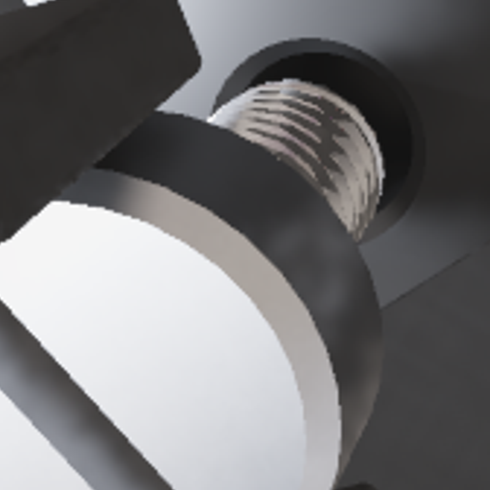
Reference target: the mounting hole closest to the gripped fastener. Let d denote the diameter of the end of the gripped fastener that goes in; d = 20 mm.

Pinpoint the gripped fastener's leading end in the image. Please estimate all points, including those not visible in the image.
[297, 164]
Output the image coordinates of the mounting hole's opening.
[317, 146]
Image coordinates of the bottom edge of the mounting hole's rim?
[322, 233]
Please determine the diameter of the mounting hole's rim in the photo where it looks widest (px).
187 px
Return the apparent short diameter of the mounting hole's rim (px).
172 px
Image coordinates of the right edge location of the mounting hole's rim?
[408, 147]
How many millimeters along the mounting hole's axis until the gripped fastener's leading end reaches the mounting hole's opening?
7 mm
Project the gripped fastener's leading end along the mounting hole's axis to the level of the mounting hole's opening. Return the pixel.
[315, 147]
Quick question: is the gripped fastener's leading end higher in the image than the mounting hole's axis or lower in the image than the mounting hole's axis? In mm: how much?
0 mm
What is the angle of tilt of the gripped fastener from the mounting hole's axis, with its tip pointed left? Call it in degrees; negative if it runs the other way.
0.8
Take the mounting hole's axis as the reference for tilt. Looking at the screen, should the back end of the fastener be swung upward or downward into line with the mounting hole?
upward
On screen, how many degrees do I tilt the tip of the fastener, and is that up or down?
2.8°, down
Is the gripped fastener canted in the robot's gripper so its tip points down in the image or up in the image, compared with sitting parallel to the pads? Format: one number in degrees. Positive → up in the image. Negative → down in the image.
-0.9
